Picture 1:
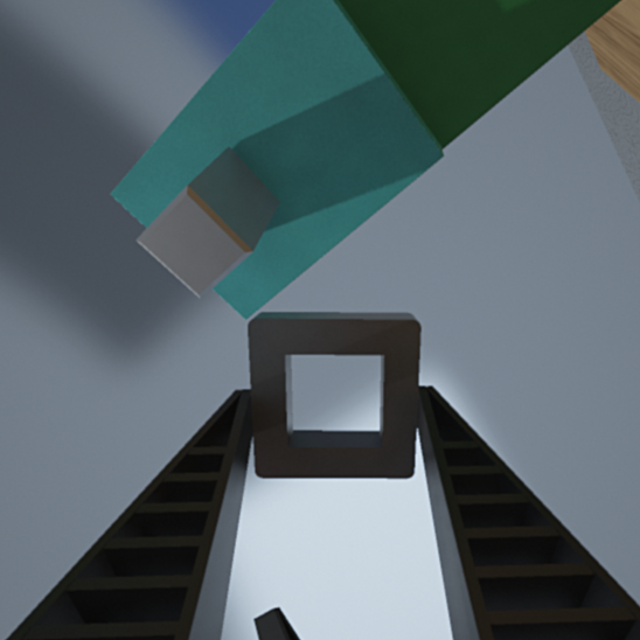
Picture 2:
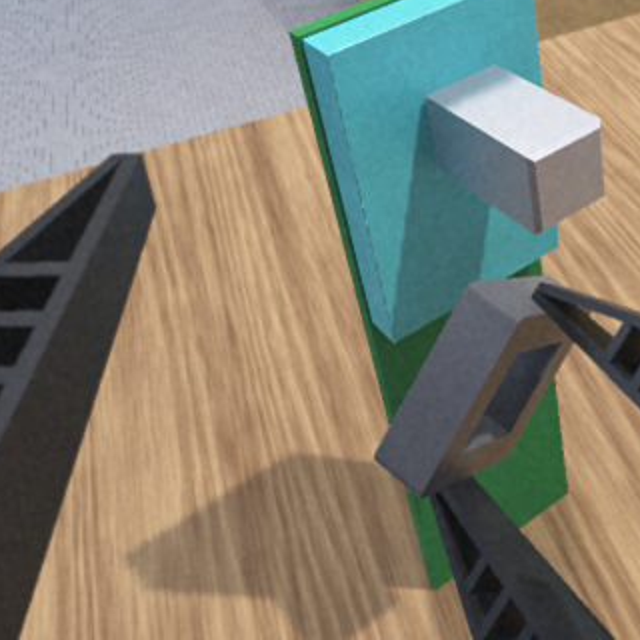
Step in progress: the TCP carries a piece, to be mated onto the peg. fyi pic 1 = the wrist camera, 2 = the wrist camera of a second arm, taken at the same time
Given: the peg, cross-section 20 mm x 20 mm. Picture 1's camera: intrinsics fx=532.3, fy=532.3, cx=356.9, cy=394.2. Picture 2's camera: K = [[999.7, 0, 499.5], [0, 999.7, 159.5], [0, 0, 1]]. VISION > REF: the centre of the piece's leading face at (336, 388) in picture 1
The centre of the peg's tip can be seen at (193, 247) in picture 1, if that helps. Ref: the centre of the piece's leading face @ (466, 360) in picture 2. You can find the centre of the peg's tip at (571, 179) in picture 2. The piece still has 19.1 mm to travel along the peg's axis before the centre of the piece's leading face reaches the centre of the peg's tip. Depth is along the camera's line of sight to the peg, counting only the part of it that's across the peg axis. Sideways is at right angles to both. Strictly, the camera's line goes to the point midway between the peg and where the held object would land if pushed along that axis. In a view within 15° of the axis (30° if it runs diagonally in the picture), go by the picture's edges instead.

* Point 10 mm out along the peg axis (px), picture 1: (179, 265)
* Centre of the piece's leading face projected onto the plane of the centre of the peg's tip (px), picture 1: (342, 345)

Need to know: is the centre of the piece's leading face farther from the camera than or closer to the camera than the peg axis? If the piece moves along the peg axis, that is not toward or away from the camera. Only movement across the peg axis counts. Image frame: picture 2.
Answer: Closer
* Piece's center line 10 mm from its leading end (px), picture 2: (509, 392)
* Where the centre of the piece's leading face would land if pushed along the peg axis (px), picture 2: (410, 310)
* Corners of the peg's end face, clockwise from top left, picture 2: (534, 161), (599, 127), (604, 195), (542, 230)
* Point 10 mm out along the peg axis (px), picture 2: (603, 198)
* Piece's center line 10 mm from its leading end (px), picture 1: (334, 401)
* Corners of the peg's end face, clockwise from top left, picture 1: (186, 194), (245, 252), (198, 295), (140, 242)

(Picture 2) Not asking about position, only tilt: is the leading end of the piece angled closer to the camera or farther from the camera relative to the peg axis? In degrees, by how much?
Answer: 21° closer

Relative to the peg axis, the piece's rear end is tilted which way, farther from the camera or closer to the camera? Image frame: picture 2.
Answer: Farther

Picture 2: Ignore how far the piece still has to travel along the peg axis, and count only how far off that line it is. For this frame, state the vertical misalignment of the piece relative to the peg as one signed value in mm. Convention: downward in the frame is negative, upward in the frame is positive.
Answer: -40.6 mm

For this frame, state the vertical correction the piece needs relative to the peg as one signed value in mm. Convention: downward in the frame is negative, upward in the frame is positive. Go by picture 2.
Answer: +40.6 mm

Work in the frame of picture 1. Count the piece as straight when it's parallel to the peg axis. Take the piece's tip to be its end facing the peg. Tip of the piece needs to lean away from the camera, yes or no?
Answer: No

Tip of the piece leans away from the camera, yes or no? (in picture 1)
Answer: Yes

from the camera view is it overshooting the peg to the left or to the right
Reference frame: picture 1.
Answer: to the right

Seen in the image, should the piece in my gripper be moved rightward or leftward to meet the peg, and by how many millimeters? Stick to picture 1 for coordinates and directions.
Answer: Leftward, 42.8 mm
